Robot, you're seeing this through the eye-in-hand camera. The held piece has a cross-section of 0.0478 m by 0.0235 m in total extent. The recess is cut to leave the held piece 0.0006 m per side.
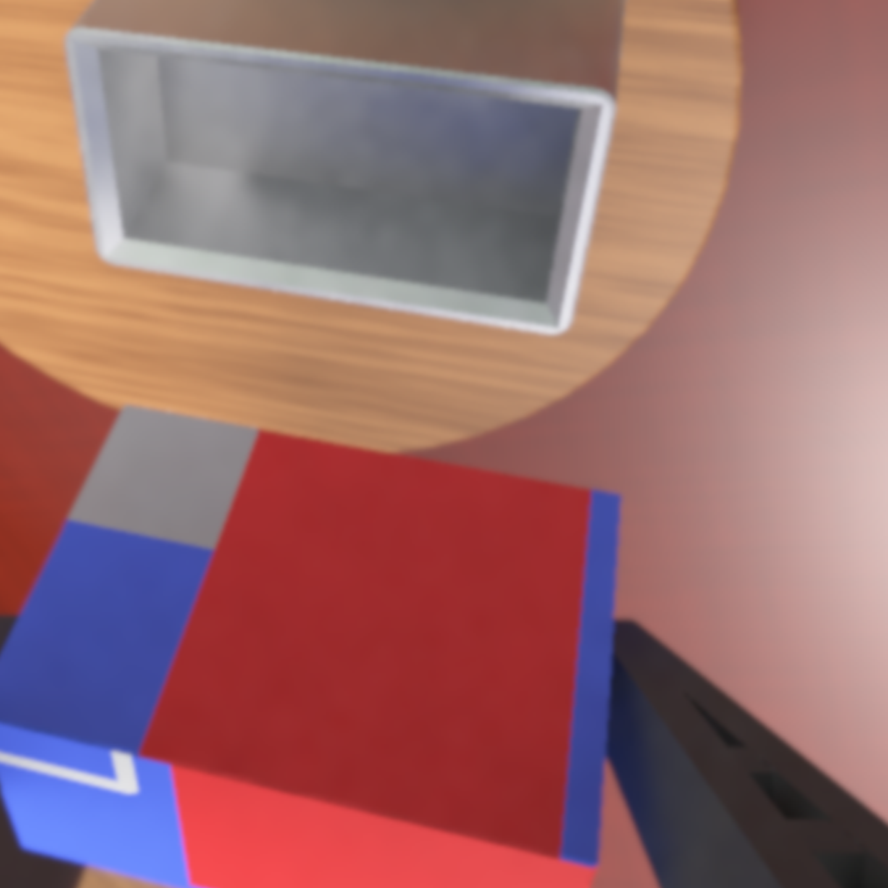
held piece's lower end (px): [359, 522]
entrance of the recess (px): [324, 189]
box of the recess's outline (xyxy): [91, 57, 581, 314]
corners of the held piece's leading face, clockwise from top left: [125, 401], [621, 492], [580, 636], [147, 547]
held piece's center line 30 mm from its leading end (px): [285, 801]
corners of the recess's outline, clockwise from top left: [91, 57], [581, 117], [544, 314], [117, 247]
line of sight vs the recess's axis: 38 degrees
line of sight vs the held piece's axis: 52 degrees
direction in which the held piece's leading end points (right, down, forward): [0.25, -0.66, 0.71]
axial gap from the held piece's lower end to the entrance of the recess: 24.4 mm
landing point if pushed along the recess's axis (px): [402, 360]
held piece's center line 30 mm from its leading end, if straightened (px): [286, 801]

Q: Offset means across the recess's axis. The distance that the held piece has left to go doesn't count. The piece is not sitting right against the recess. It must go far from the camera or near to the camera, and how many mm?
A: Near to the camera, by 20.3 mm.

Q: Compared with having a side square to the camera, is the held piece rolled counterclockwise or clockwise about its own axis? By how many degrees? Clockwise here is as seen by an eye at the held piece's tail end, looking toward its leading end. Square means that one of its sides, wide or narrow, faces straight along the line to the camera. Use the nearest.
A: counterclockwise, 7 degrees
